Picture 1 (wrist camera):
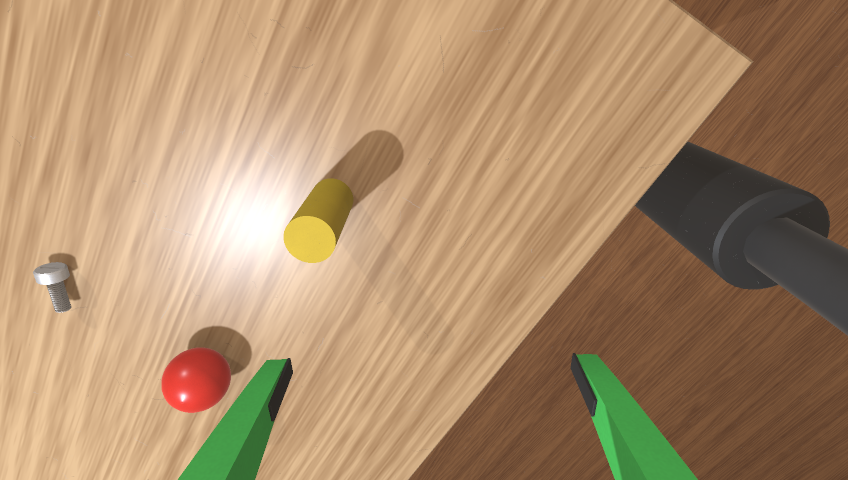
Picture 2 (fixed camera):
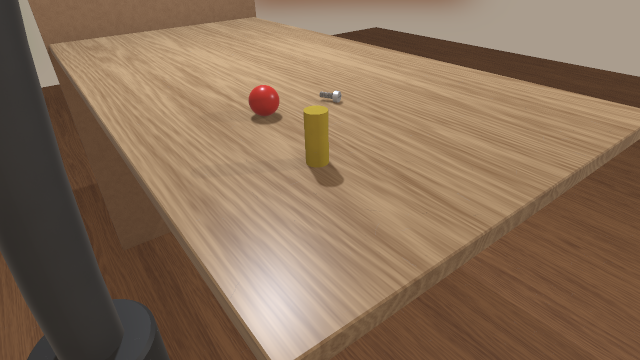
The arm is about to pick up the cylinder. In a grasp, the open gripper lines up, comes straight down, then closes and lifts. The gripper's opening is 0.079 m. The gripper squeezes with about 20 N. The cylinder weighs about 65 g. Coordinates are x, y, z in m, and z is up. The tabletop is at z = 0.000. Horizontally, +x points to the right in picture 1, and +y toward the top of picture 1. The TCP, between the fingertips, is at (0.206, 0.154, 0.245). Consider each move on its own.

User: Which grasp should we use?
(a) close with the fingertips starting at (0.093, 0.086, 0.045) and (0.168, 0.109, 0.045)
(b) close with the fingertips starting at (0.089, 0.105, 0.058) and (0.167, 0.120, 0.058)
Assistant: (b)

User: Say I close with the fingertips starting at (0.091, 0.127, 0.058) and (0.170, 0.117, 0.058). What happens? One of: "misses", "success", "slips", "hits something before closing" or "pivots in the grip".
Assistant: success

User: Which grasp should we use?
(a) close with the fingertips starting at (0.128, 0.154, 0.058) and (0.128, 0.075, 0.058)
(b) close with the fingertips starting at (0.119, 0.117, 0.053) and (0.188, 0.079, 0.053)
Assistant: (a)

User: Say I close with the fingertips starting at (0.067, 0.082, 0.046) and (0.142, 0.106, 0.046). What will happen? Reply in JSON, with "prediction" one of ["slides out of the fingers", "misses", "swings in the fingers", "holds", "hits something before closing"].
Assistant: {"prediction": "hits something before closing"}

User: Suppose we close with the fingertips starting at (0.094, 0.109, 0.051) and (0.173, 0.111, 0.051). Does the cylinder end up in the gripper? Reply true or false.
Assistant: true

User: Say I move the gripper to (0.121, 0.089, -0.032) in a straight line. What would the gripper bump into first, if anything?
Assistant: The cylinder
